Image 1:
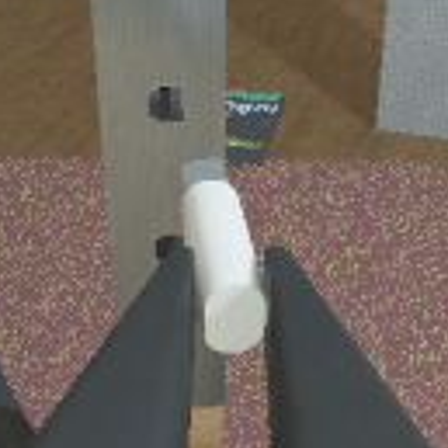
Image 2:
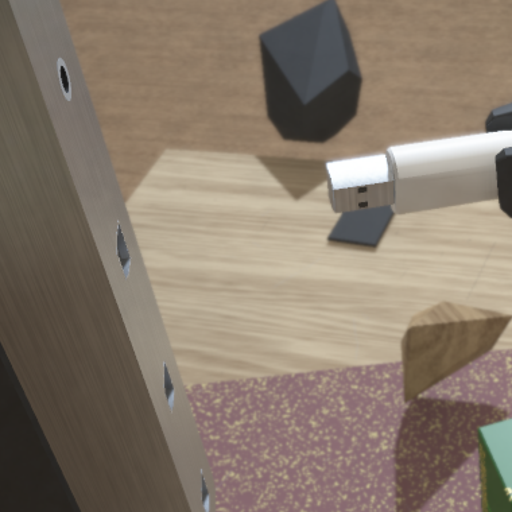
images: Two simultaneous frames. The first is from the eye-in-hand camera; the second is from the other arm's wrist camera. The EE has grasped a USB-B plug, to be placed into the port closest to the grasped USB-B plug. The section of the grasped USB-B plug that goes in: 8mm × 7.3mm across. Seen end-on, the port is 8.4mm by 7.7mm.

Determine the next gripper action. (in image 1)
Tilt the USB-B plug's rear end 4.4 deg left and 3.5 deg closer to the camera, pivoting on its tip. Shift the USB-B plug 6 mm left and 2 mm farther from the camera. Then slide it straight in.
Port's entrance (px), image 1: (165, 104)
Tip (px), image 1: (201, 177)
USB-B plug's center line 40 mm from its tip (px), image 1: (233, 312)
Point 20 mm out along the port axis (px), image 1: (166, 144)
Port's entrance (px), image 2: (123, 253)
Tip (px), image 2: (330, 191)
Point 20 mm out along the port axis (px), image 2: (231, 236)
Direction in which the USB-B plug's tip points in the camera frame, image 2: [-0.96, 0.16, -0.22]
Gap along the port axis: 39 mm
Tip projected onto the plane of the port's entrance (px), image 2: (121, 223)
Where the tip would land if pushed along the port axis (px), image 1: (193, 93)
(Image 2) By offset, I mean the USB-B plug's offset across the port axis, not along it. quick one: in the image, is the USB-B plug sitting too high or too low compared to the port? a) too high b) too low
a
